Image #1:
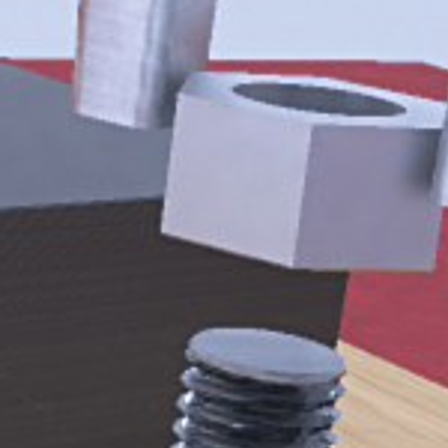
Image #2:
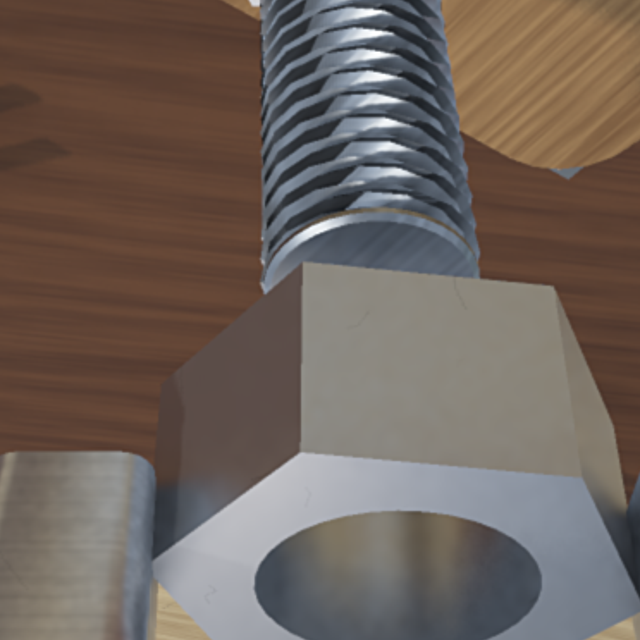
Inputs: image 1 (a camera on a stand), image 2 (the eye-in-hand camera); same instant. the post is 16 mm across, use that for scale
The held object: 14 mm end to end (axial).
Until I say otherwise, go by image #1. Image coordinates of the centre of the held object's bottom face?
x=299, y=238

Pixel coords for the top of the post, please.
x=268, y=350

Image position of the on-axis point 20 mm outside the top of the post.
x=302, y=149

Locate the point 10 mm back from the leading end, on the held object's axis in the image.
x=313, y=136

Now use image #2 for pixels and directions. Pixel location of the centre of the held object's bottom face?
x=389, y=401

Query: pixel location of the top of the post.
x=371, y=291

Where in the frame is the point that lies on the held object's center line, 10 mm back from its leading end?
x=394, y=535

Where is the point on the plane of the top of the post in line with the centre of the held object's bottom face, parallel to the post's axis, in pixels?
x=378, y=273

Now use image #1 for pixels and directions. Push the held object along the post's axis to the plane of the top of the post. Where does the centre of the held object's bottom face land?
x=281, y=347

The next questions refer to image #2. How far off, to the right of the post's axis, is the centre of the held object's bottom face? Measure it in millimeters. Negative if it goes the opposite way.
1

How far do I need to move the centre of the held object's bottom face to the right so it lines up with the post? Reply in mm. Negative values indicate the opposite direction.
-1

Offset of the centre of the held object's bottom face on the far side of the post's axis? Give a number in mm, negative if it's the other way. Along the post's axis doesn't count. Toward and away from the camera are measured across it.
-2

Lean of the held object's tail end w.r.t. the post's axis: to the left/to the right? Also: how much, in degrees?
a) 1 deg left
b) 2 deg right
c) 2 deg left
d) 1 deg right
c

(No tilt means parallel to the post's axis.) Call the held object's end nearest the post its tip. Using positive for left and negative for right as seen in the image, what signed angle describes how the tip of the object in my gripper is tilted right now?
-2°
